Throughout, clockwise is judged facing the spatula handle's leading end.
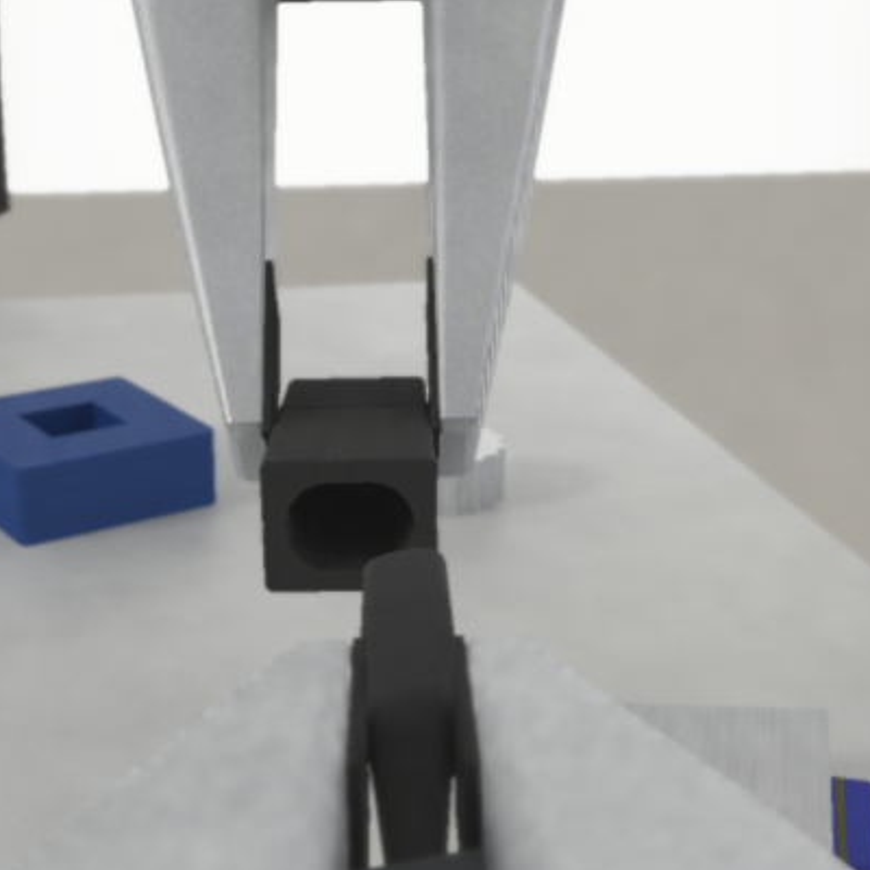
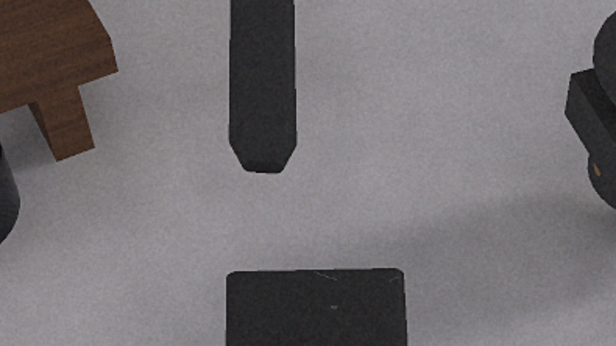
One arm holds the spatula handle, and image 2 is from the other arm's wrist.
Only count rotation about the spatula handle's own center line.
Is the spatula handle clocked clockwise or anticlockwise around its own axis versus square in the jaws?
Clockwise
